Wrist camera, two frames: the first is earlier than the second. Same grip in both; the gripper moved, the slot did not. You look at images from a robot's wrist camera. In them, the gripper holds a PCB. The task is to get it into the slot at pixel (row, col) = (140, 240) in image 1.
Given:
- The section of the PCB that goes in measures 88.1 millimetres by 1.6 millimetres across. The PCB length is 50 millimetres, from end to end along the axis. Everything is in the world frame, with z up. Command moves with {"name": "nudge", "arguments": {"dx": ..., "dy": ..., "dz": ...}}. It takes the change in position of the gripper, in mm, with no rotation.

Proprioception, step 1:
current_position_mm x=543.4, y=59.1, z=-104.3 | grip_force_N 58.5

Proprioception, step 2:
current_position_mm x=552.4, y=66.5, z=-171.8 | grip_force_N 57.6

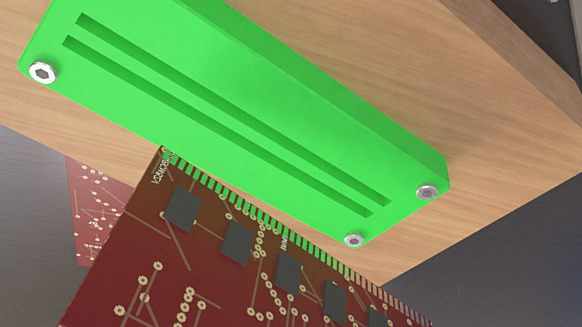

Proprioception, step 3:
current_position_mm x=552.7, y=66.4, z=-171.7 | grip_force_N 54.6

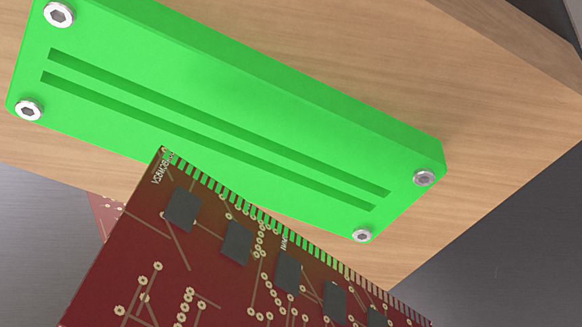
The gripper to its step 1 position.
{"name": "nudge", "arguments": {"dx": -9.3, "dy": -7.3, "dz": 67.4}}
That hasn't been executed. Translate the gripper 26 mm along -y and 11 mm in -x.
{"name": "nudge", "arguments": {"dx": -11.0, "dy": -26.0, "dz": 0.0}}
